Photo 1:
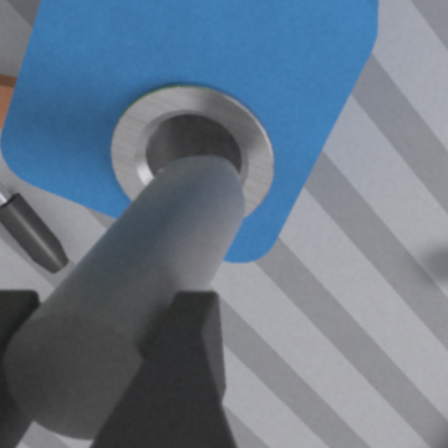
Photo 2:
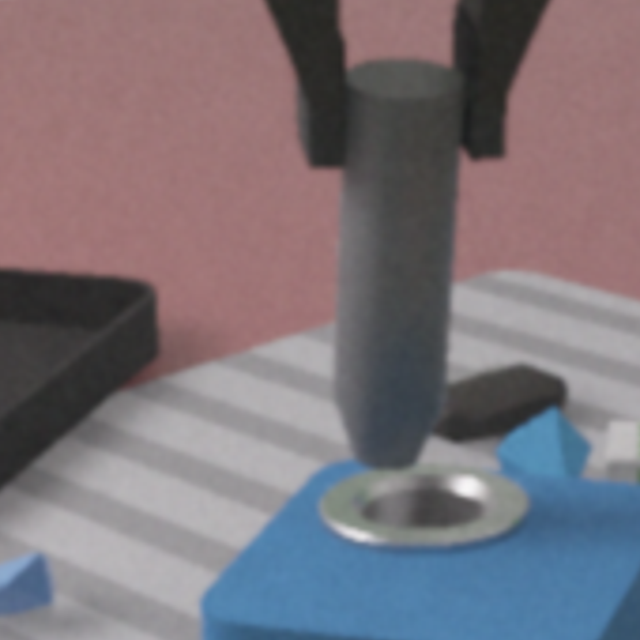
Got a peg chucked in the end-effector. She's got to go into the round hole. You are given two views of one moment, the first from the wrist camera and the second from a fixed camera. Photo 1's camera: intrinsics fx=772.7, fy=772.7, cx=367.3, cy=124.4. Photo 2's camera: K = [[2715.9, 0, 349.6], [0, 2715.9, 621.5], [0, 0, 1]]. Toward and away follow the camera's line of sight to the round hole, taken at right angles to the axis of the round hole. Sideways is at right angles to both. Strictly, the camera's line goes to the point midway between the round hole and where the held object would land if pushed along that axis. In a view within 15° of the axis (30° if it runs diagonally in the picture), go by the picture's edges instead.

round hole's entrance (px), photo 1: (191, 162)
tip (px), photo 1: (212, 180)
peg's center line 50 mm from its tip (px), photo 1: (134, 293)
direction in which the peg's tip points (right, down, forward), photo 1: [0.07, -0.31, 0.95]
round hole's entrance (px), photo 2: (424, 501)
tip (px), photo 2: (386, 455)
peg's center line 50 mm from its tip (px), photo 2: (398, 202)
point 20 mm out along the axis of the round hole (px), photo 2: (422, 401)
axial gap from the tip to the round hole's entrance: 9.9 mm
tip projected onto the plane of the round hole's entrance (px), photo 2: (387, 504)
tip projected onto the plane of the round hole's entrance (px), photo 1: (220, 160)

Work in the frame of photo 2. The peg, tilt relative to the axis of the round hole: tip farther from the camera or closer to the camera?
farther

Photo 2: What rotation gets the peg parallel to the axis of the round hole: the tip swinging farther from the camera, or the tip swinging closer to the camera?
closer

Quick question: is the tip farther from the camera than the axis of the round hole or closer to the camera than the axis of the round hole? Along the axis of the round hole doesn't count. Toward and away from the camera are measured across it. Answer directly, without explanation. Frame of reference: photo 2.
closer

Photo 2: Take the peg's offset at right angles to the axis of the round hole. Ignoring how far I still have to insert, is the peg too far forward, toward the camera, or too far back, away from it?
It's too far forward.

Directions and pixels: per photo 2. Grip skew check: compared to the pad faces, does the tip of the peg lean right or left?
left

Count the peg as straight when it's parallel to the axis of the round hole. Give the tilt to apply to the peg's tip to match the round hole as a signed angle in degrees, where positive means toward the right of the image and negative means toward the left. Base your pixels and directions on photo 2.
+4°

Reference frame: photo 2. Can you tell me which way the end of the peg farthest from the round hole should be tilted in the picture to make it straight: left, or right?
Left
